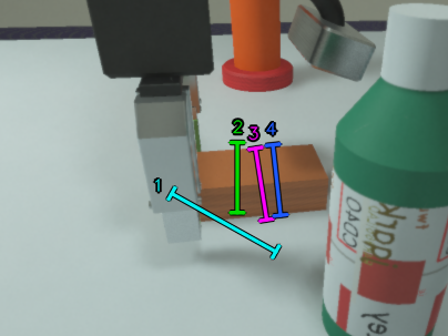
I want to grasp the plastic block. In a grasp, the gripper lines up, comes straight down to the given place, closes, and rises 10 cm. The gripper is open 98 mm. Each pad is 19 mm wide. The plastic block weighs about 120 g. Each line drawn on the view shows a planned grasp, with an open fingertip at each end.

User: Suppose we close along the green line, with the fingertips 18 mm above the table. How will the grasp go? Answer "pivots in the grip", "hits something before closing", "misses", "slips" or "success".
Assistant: success
